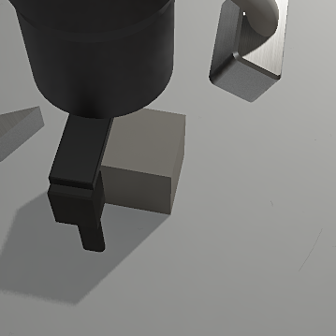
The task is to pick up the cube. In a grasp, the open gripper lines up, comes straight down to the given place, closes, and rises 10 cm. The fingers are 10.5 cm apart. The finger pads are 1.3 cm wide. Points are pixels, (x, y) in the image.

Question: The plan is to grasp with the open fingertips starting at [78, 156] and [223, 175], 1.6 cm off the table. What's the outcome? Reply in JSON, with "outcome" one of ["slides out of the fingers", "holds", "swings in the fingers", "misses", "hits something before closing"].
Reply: {"outcome": "holds"}
